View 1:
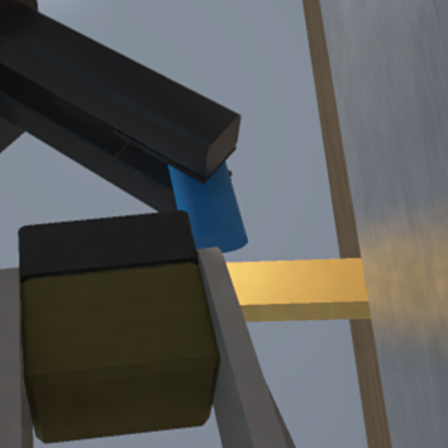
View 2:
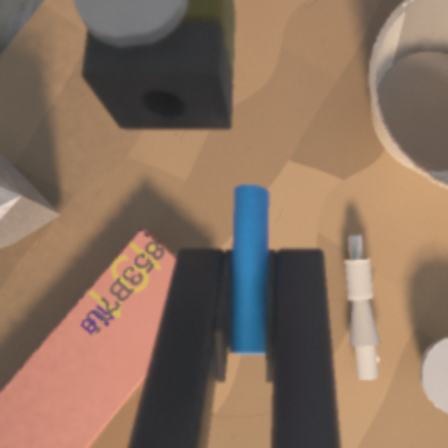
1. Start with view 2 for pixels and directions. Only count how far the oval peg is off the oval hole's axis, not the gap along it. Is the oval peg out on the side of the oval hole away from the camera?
Yes

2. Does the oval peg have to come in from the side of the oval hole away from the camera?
Yes

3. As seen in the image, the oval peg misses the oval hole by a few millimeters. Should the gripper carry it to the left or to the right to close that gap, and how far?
To the left, 16 mm
